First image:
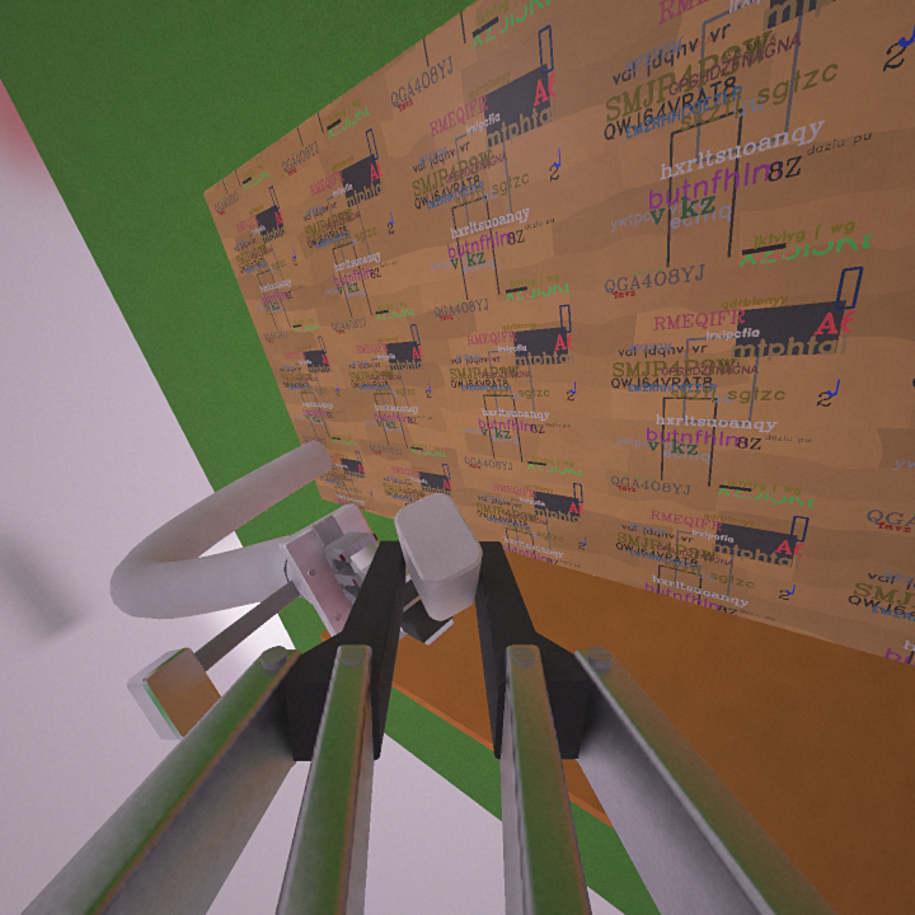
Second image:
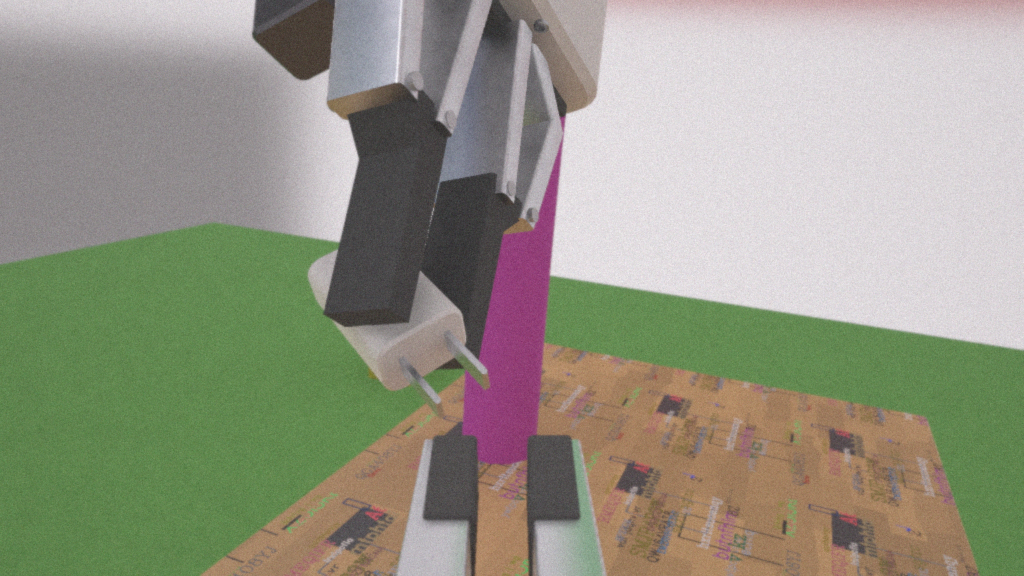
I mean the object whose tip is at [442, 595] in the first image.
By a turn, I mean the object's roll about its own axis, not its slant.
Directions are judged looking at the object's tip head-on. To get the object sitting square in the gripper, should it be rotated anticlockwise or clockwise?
anticlockwise

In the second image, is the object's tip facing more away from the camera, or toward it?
toward
